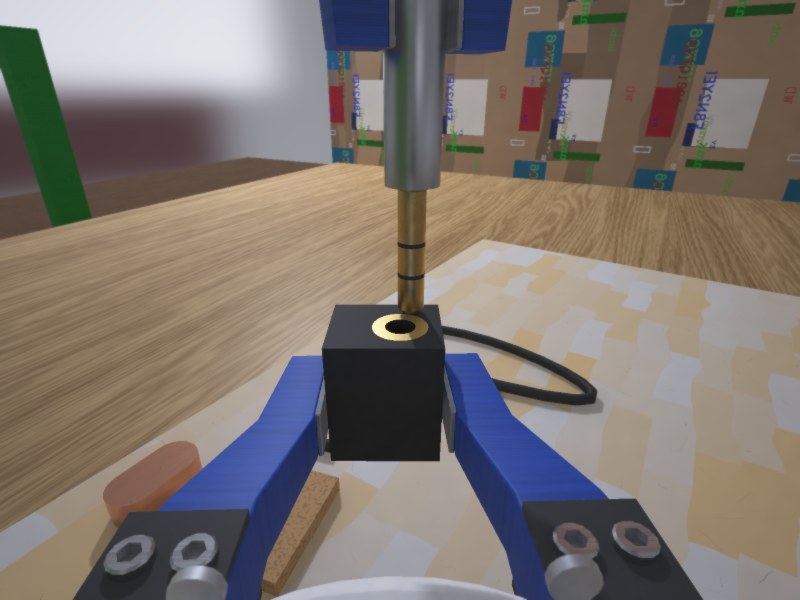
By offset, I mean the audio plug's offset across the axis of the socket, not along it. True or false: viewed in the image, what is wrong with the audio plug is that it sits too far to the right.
True
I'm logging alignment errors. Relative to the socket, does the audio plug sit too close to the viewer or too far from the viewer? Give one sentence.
It sits too far from the viewer.
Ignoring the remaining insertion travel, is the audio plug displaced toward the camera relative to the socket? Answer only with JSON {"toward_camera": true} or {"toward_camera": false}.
{"toward_camera": false}
